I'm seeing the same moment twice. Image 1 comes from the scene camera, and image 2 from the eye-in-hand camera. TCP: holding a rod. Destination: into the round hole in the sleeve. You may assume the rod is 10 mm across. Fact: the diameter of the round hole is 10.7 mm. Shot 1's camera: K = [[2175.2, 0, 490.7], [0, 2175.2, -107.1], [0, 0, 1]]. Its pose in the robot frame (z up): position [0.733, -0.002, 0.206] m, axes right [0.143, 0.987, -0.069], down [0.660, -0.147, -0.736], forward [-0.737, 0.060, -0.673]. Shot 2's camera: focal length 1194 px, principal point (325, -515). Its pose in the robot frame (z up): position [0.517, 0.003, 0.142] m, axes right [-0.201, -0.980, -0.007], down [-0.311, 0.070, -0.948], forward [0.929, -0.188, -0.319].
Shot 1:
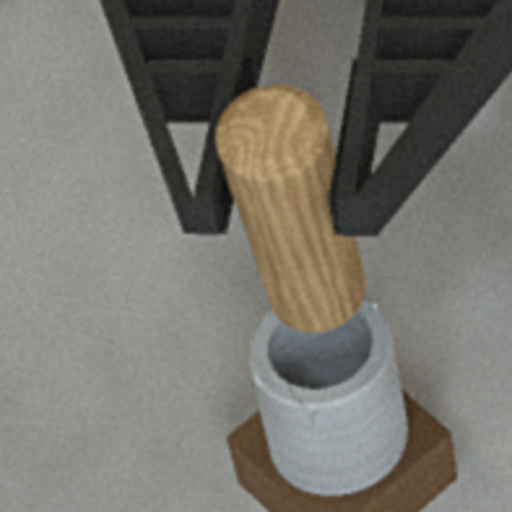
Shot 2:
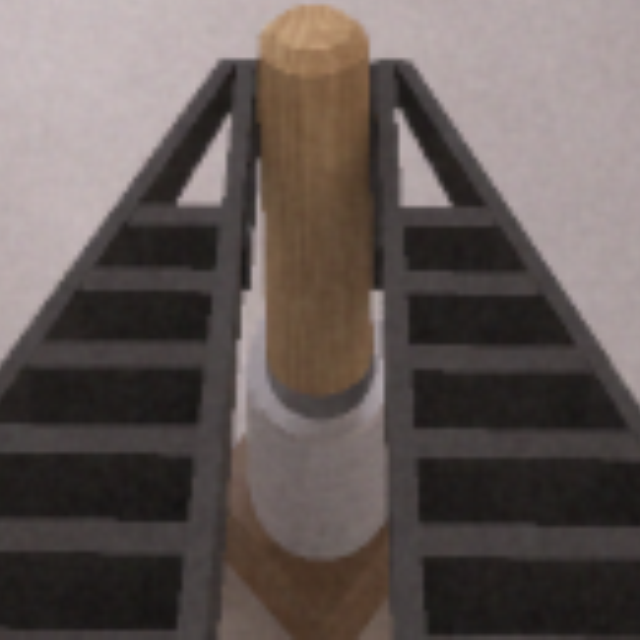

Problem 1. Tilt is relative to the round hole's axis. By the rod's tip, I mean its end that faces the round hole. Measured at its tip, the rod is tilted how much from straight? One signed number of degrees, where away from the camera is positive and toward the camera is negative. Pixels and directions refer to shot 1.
+11°
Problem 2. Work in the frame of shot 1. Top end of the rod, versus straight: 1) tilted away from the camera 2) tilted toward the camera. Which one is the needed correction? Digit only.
1
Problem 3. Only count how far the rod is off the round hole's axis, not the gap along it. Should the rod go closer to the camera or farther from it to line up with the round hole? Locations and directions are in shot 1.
Closer
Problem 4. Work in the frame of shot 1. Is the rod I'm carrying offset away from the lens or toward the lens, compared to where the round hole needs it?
It's offset away from the lens.
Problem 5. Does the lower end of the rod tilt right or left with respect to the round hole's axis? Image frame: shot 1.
Right
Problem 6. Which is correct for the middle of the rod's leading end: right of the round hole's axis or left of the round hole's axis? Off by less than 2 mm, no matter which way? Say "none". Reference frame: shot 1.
none
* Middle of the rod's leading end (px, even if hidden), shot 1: (318, 293)
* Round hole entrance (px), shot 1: (320, 344)
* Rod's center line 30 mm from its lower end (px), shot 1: (275, 144)
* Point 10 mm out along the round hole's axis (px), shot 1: (307, 284)
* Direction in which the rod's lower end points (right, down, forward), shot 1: [0.07, 0.59, 0.80]
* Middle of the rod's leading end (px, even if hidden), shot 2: (320, 362)
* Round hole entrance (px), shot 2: (320, 361)
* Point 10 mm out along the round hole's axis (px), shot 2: (320, 285)
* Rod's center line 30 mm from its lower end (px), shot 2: (313, 63)
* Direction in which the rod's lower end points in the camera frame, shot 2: [0.02, 0.99, 0.13]
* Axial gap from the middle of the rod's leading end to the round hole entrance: 4 mm
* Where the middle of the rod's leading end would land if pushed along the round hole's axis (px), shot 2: (320, 395)
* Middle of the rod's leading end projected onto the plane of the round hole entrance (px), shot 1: (323, 319)
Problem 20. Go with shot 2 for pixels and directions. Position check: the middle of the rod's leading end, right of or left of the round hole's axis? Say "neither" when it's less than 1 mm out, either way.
neither
